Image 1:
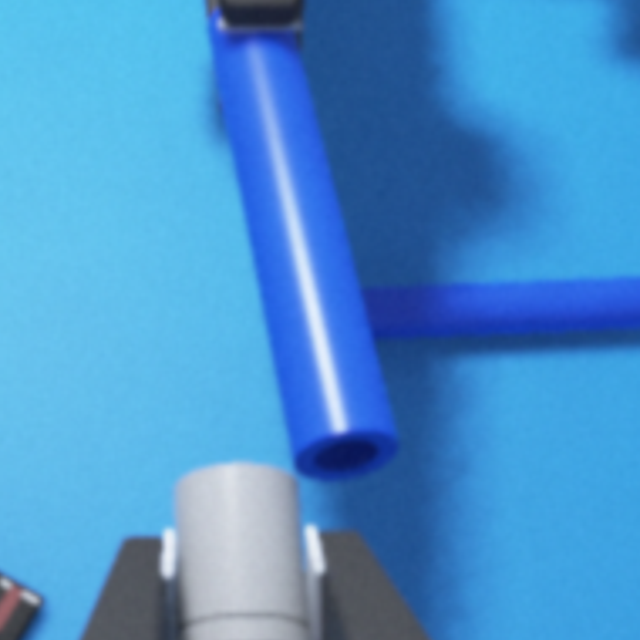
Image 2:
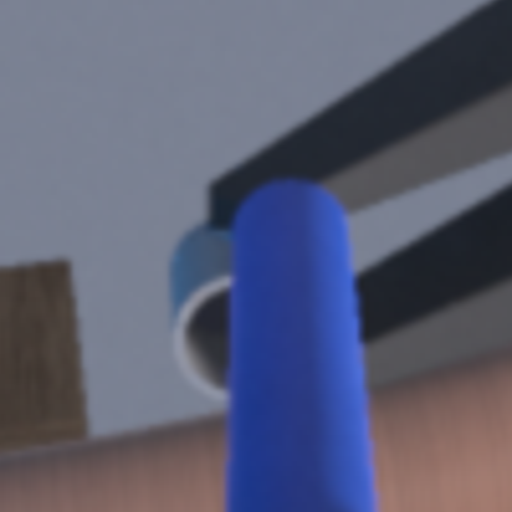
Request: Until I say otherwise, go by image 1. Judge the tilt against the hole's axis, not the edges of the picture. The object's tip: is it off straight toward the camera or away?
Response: Toward, by 3.9°.
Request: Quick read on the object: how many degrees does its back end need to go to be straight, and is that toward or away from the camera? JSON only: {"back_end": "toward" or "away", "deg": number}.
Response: {"back_end": "toward", "deg": 3.9}
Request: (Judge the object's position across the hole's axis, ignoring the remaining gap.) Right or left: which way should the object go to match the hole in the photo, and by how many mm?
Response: Left, 17.3 mm
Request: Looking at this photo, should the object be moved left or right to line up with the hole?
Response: It should be moved left.
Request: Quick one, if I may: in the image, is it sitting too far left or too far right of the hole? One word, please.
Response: right
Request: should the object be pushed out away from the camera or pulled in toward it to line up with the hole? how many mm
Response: pushed out away from the camera, 6.0 mm
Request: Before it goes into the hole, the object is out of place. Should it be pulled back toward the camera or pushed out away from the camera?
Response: Pushed out
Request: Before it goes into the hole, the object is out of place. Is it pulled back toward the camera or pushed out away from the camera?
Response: Pulled back
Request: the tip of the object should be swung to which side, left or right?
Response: left
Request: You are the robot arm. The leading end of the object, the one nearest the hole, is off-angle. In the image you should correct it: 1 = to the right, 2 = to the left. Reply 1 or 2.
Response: 2
